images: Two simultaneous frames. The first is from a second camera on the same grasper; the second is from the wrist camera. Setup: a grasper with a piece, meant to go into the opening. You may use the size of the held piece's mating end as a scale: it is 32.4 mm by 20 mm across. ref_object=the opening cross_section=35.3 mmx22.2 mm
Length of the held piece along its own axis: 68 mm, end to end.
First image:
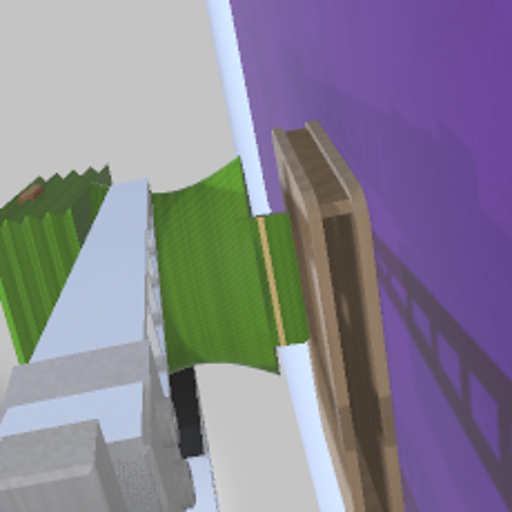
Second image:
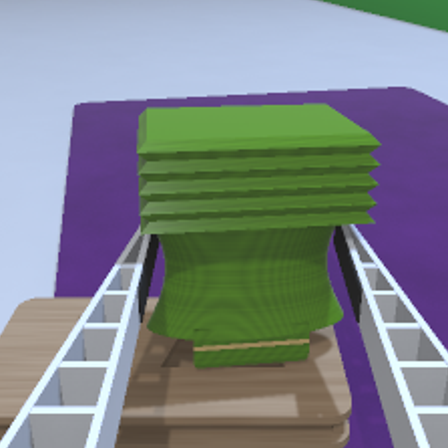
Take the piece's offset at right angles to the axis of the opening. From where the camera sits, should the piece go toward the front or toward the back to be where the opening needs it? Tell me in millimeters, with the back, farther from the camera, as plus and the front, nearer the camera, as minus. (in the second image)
+3.0 mm
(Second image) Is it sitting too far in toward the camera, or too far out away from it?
Too far in toward the camera
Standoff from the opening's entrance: 1.3 mm
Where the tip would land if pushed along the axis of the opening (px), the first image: (302, 262)
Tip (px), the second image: (246, 345)
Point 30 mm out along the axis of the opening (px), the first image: (186, 302)
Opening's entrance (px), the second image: (223, 343)
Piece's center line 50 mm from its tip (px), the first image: (99, 293)
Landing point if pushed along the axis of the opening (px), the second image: (246, 349)
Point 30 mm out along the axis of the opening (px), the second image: (222, 253)
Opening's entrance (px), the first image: (304, 281)
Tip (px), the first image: (297, 263)
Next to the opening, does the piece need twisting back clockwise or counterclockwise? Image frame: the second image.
clockwise
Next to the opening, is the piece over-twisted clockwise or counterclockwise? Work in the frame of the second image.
counterclockwise
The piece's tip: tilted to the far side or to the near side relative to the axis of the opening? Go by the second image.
Near side
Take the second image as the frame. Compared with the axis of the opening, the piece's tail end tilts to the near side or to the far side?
Far side
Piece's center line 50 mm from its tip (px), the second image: (247, 183)
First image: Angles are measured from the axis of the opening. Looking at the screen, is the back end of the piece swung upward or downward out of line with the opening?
upward
